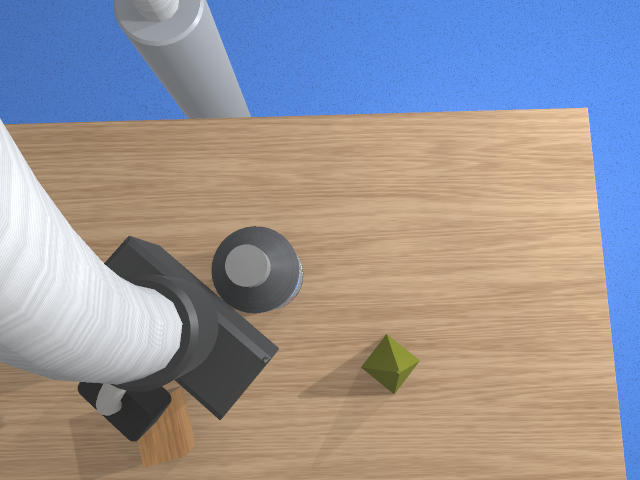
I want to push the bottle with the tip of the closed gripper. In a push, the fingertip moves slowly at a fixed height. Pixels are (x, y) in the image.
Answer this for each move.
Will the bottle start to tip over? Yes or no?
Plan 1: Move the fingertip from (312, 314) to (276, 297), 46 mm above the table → No
